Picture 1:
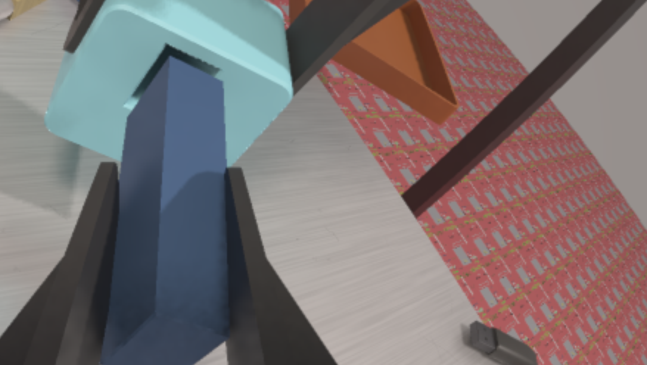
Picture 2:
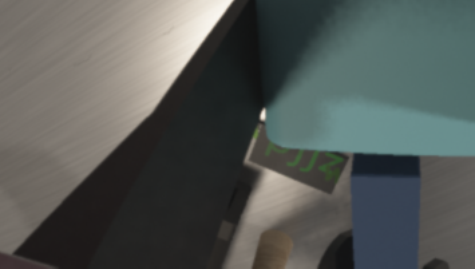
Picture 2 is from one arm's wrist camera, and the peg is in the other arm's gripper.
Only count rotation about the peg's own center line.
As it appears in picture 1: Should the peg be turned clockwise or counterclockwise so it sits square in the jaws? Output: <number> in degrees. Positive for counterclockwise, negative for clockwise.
28
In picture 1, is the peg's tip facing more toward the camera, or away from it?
Away
